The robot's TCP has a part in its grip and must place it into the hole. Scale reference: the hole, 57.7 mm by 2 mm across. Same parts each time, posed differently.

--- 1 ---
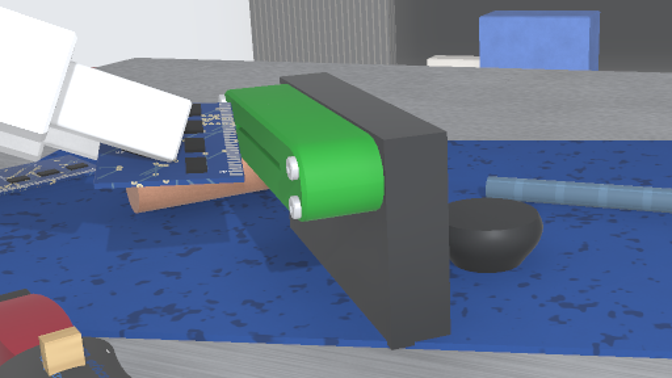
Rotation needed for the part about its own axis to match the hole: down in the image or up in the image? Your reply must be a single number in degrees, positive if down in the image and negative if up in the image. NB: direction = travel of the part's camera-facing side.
-11

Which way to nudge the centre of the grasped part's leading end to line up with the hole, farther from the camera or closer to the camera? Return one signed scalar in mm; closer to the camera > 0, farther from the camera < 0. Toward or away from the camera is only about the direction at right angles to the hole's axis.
7.0
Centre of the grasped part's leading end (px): (237, 138)
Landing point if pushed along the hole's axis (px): (250, 137)
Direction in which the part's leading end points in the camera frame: [0.98, -0.05, 0.21]
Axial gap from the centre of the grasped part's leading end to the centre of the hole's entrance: 4.2 mm

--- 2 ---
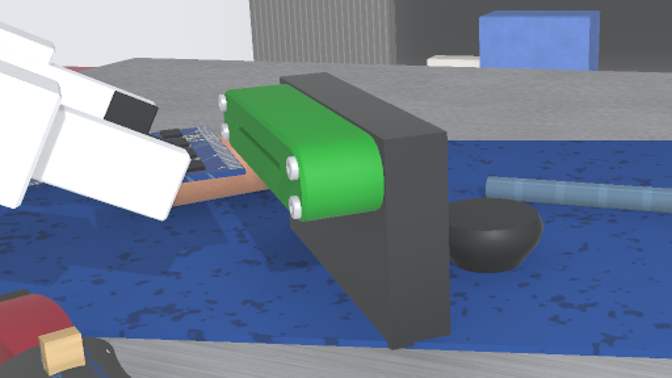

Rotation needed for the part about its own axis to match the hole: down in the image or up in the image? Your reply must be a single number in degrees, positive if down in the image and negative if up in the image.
0

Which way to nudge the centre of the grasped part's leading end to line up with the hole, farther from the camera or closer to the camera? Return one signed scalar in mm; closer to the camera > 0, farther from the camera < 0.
0.0
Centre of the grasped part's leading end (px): (225, 147)
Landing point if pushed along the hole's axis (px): (256, 144)
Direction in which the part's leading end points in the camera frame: [0.94, -0.14, 0.31]
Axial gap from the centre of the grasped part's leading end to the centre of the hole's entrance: 9.2 mm

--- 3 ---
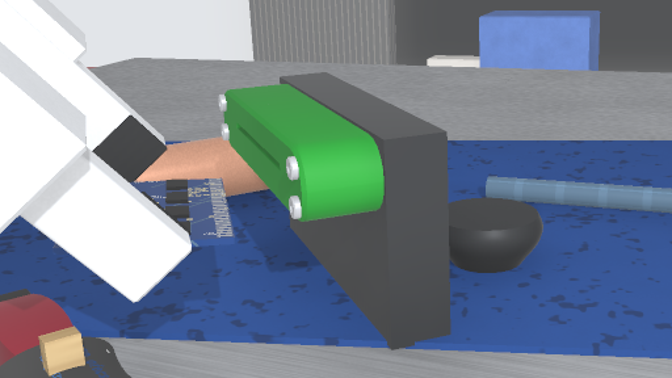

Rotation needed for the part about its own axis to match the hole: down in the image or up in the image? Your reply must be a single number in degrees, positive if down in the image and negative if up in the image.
1

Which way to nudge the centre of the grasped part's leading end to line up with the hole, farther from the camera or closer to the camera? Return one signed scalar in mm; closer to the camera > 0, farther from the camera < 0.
-29.8
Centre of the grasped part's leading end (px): (228, 207)
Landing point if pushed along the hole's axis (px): (285, 198)
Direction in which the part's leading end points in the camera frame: [0.98, -0.05, 0.21]
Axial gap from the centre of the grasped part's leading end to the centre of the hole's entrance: 15.6 mm

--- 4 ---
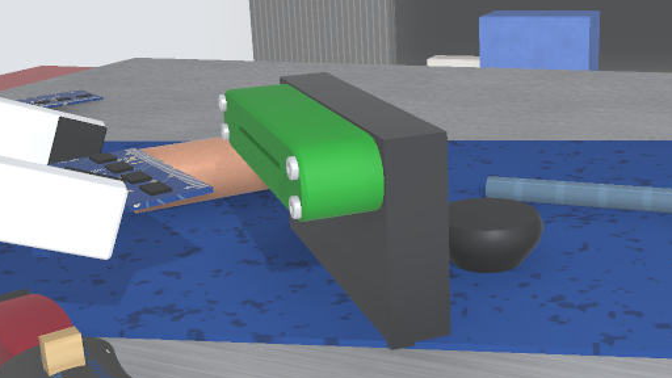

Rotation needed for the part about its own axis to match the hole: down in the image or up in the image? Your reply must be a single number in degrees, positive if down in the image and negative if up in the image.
0

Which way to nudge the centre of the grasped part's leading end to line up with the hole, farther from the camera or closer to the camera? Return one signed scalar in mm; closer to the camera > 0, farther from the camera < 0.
1.5
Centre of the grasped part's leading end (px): (171, 168)
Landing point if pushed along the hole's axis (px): (256, 157)
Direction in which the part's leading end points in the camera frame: [0.82, -0.21, 0.53]
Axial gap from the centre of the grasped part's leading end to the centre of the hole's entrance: 25.4 mm

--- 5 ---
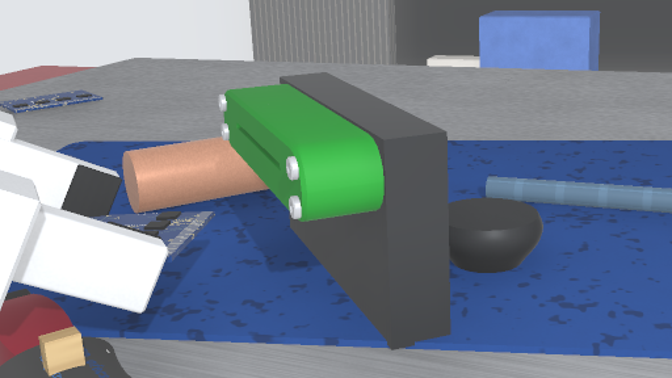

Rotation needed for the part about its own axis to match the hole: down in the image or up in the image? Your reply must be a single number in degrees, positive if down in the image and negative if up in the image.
7

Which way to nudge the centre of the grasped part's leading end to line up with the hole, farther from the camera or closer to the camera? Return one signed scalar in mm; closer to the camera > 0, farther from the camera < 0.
-3.6
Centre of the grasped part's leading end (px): (195, 233)
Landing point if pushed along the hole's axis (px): (269, 222)
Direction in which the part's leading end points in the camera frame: [1.00, -0.03, -0.03]
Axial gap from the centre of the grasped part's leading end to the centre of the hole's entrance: 21.8 mm
